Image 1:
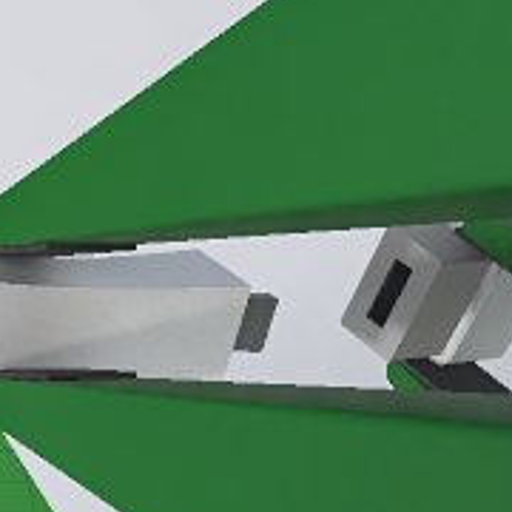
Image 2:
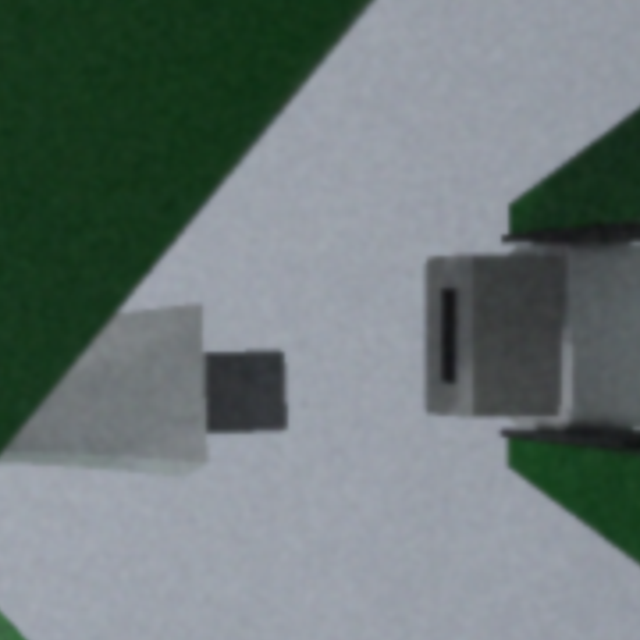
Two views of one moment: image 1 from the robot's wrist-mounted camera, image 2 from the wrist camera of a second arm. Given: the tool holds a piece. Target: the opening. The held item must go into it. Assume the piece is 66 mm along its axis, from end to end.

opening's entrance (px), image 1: [389, 293]
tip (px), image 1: [267, 323]
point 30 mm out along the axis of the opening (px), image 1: [237, 307]
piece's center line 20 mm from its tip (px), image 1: [147, 318]
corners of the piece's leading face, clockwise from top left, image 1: [272, 295], [278, 299], [262, 350], [256, 346]
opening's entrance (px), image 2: [448, 335]
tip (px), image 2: [284, 391]
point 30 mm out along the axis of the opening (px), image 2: [192, 335]
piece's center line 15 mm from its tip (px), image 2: [146, 393]
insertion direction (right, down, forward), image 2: [0.92, -0.01, 0.39]
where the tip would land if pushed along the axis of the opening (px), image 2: [433, 389]
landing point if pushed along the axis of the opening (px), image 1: [355, 314]
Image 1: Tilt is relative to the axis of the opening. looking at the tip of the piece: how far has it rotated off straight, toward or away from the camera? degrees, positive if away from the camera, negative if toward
-9°
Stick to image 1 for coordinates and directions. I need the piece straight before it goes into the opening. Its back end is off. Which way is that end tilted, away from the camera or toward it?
Away from the camera.
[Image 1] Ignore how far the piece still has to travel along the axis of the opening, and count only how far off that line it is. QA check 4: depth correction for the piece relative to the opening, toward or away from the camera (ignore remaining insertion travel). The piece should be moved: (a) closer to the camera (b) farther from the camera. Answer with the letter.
a
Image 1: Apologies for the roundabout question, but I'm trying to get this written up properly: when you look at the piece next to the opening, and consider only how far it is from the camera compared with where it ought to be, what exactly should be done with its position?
Move it closer to the camera
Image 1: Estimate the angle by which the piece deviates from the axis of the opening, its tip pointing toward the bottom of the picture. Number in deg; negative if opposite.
6
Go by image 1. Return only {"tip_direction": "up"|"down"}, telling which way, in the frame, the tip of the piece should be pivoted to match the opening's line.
{"tip_direction": "up"}
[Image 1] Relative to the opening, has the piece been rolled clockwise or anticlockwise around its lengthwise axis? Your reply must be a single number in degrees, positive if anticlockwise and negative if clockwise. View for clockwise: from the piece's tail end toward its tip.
10
